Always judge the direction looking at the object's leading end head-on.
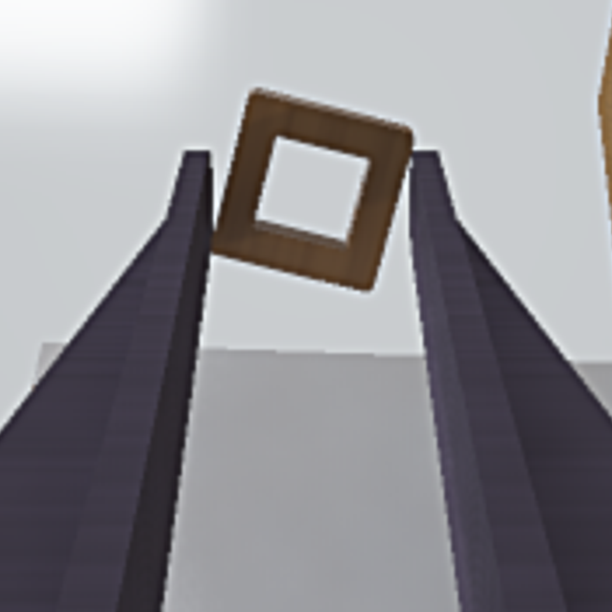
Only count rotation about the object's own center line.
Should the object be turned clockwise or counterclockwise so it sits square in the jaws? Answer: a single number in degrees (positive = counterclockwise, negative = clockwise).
-15
